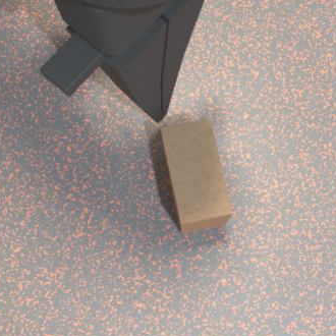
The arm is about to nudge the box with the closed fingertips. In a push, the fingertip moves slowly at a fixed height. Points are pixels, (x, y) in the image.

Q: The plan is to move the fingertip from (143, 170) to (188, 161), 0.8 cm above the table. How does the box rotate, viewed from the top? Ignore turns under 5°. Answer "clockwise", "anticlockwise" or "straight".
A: clockwise
